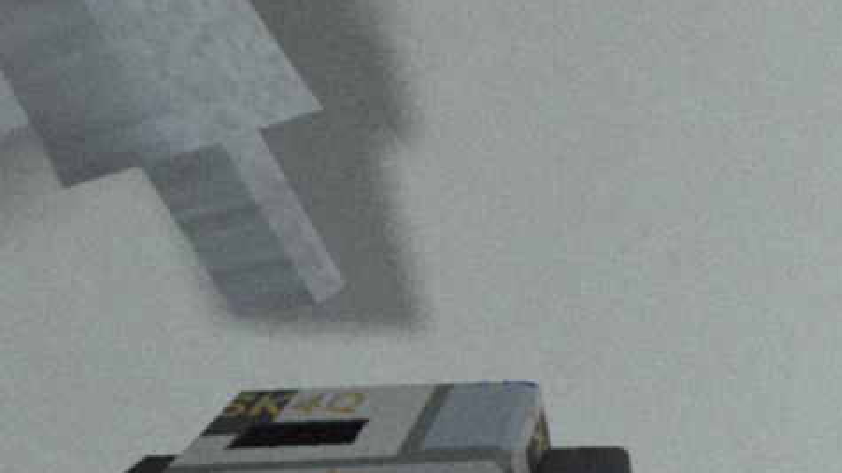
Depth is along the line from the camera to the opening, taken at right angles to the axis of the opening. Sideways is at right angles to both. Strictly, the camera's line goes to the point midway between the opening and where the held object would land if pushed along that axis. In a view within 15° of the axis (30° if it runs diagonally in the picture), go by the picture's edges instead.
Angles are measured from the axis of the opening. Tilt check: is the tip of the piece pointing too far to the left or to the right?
right

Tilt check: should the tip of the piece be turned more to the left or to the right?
left

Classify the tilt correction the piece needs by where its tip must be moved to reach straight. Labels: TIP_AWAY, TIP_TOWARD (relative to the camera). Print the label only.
TIP_AWAY

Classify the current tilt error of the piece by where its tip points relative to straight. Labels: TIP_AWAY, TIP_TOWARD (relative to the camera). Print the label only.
TIP_TOWARD

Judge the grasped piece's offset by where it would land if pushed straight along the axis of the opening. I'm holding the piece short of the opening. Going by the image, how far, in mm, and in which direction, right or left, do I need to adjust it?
2.6 mm, left

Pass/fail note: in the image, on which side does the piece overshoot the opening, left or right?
Right

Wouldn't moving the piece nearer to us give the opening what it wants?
Yes

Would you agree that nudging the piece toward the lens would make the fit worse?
No

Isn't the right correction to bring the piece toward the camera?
Yes
